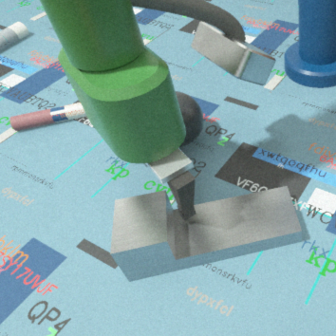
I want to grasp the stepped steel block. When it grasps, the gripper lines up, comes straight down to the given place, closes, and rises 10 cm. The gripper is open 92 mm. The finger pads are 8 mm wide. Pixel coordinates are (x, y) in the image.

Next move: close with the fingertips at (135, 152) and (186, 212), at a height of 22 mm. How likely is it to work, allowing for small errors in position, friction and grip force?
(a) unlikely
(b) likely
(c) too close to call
a
